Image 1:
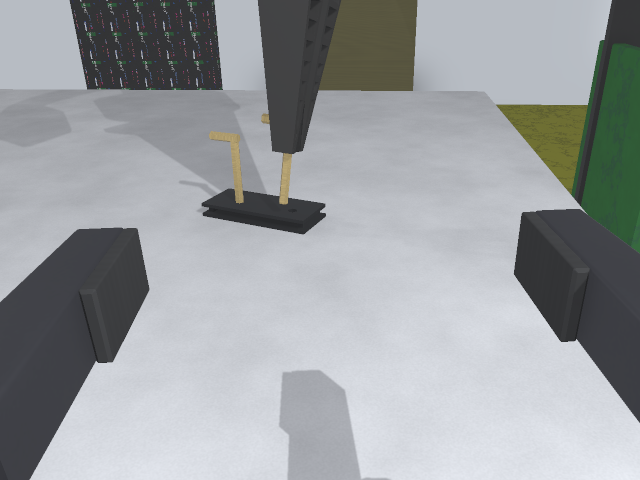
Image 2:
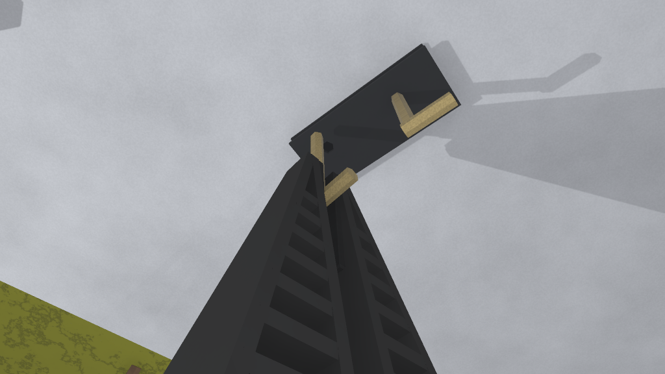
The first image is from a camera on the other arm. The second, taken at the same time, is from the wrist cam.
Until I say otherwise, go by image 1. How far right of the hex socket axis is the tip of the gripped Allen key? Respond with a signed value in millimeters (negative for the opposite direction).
-5
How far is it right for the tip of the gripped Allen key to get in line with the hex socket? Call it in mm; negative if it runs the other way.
5
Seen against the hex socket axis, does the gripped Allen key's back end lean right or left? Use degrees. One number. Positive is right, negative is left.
7.7
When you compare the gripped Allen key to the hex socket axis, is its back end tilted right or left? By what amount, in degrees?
Right, 7.7°
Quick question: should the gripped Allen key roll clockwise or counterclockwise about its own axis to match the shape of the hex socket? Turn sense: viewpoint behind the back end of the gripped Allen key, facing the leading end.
Clockwise
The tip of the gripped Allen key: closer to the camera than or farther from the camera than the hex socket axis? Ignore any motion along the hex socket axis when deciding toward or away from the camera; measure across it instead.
Closer
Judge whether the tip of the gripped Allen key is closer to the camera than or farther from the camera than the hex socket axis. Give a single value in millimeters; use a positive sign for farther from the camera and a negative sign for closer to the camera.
-6
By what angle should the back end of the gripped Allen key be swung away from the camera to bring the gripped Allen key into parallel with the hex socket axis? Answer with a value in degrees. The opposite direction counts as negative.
-8.0
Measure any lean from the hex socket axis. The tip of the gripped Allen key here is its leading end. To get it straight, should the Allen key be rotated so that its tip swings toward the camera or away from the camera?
Away from the camera
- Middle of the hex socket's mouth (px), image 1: (292, 210)
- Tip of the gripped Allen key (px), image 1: (283, 203)
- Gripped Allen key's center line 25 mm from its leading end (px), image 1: (287, 155)
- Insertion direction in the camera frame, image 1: [0.01, 0.90, 0.44]
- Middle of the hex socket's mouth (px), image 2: (327, 147)
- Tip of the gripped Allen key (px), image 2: (316, 136)
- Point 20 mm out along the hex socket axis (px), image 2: (325, 166)
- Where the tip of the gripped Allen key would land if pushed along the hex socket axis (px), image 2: (318, 131)
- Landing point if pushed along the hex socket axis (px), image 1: (283, 215)
